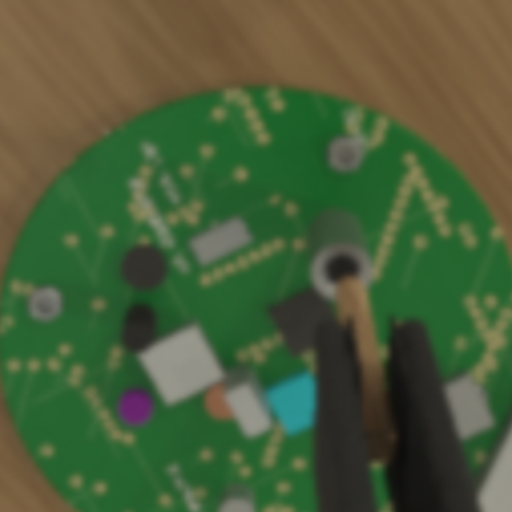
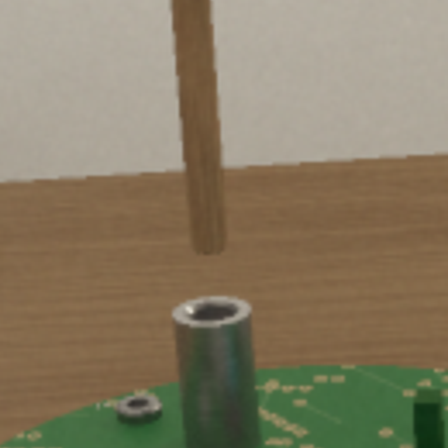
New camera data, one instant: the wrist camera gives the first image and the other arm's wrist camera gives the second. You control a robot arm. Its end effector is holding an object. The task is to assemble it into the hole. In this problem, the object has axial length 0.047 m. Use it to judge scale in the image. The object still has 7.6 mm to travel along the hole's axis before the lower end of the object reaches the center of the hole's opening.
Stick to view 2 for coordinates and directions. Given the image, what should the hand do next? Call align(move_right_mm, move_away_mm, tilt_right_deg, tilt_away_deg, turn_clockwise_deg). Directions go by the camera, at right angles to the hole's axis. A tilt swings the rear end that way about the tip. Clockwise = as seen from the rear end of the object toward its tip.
align(-0.4, -0.4, -1, 1, 0)
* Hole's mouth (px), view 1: [342, 272]
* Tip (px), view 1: [350, 290]
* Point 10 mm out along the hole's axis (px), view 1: [347, 296]
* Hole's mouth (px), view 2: [211, 311]
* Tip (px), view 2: [209, 248]
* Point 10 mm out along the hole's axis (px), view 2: [204, 229]
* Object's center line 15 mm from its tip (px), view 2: [200, 122]
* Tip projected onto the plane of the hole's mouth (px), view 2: [215, 309]
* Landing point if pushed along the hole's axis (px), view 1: [346, 272]
